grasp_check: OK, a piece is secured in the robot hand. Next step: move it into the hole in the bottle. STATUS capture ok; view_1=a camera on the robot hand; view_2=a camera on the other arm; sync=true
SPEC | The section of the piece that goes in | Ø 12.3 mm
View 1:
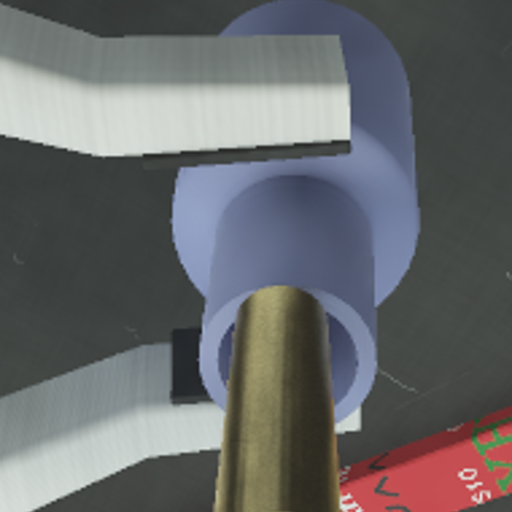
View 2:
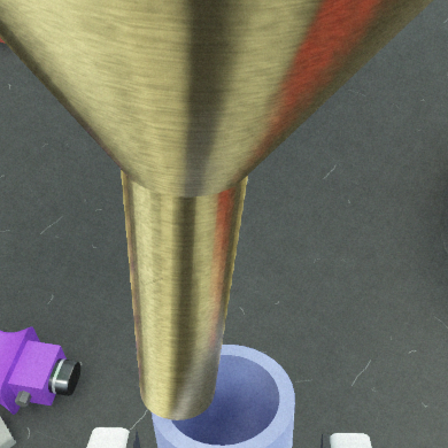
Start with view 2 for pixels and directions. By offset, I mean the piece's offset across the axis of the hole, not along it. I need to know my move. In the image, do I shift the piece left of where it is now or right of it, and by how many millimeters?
Right of it, 6 mm

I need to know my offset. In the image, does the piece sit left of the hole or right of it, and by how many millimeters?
Left of it, 6 mm

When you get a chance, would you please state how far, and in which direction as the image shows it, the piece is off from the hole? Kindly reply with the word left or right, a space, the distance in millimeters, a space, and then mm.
left 6 mm

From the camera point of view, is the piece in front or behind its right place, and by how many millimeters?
Behind, 1 mm

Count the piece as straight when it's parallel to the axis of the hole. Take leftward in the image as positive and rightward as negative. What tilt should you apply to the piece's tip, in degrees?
-6°

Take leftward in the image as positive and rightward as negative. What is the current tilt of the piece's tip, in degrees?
6°
